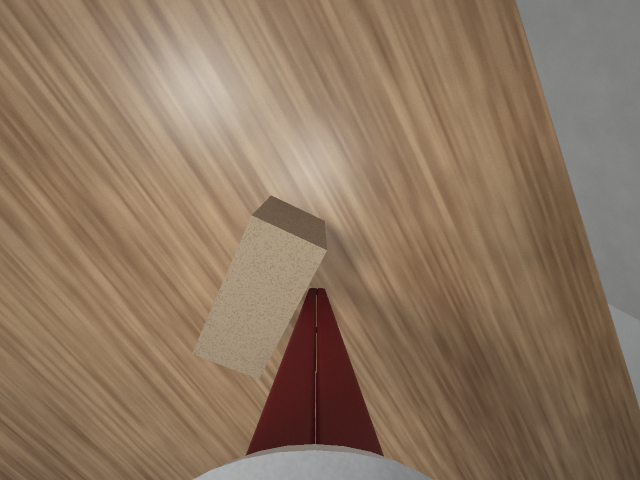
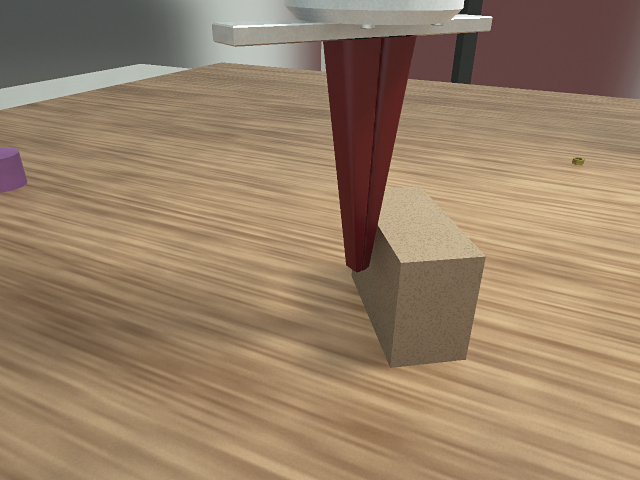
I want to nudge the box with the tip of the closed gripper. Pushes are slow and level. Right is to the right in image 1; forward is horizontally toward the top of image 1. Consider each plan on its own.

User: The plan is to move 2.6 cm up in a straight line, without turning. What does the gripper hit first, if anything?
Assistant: Nothing

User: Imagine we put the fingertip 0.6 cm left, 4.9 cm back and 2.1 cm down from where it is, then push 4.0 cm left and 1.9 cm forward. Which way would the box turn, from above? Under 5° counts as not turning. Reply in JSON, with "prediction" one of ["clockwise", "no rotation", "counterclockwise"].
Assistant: {"prediction": "clockwise"}

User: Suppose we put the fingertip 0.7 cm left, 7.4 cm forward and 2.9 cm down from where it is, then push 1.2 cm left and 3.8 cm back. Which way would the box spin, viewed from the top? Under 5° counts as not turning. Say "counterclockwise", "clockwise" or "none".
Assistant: none

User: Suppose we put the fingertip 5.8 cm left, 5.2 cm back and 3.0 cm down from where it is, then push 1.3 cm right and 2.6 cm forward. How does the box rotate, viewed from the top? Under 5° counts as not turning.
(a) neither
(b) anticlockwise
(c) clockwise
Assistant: a

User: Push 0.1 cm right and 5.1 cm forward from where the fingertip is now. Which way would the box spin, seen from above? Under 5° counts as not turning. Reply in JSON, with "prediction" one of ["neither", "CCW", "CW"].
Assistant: {"prediction": "CCW"}

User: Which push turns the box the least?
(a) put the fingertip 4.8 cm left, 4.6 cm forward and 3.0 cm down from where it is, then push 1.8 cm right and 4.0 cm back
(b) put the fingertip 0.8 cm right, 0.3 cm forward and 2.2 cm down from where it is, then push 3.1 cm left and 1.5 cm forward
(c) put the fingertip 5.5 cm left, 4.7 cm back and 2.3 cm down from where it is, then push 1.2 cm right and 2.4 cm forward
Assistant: (c)

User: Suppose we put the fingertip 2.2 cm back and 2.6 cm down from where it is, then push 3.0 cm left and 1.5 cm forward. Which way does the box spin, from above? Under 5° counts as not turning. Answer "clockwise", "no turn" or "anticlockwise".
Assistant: clockwise

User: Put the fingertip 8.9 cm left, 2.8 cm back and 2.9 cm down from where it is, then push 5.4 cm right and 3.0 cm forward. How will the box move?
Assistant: It slides, and turns counterclockwise by about 25° (seen from above).

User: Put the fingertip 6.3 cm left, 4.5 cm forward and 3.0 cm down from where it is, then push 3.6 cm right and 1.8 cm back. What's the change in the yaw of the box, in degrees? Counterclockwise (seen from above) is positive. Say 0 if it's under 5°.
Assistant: -25

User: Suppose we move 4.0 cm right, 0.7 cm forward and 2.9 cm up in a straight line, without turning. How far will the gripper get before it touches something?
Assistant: All the way

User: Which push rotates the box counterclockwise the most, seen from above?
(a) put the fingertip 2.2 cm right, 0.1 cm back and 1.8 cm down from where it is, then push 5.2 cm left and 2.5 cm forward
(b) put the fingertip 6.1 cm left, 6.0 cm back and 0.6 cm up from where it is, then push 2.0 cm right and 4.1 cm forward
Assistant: (a)

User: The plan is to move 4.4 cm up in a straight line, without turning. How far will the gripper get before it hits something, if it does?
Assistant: All the way
